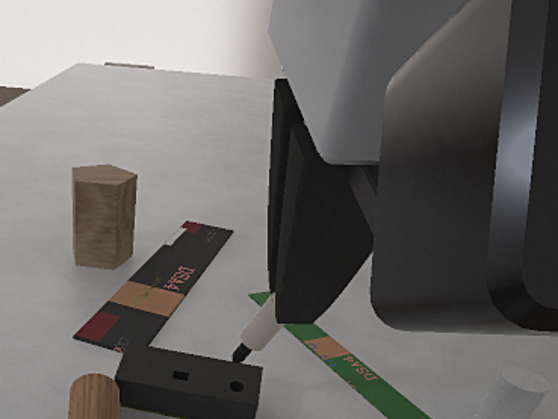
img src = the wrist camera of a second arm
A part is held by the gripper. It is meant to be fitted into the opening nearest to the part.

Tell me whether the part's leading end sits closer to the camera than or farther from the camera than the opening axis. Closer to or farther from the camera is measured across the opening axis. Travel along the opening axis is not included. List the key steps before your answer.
Tip at (234, 360), opening at (236, 386)
Gap along the axis ≈ 11.0 mm
Pushed straight in, it lands at (230, 380)
Its miss has a component of 4.7 px farther from the camera
Scale that way ≈ 1.85 px/mm
Offset = 4.7 / 1.85 = 2.5 mm
=> farther
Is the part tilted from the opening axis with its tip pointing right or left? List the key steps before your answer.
Tip at (234, 360)
20 mm back along its center line: (262, 328)
If it were straight, that would be at (243, 321)
The difference has a component of 19.7 px right
At about 2.88 px/mm, that's 19.7 / 2.88 = 6.8 mm
Its back end leans asin(6.8 / 20) = 20° that way, so its tip points left
=> left
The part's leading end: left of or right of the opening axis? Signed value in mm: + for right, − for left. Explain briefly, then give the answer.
Tip at (234, 360), opening at (236, 386)
Gap along the axis ≈ 11.0 mm
Pushed straight in, it lands at (230, 380)
Its miss has a component of 7.1 px left
Scale that way ≈ 2.57 px/mm
Offset = 7.1 / 2.57 = 2.8 mm
=> -2.8
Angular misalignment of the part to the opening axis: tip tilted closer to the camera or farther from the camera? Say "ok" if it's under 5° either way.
ok
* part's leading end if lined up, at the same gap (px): (241, 367)
